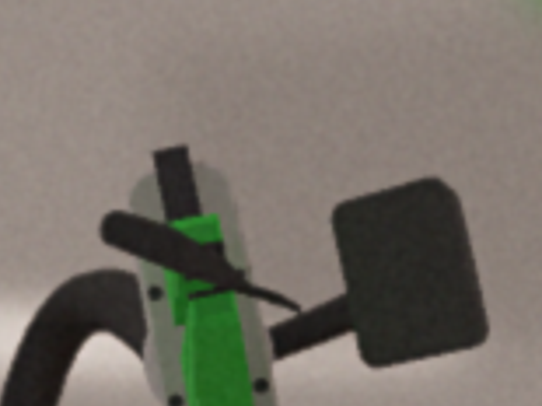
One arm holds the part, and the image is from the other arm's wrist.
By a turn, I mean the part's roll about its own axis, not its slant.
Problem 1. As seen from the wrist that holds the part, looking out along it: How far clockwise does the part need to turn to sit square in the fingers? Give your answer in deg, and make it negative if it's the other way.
31
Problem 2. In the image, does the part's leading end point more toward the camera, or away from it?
toward
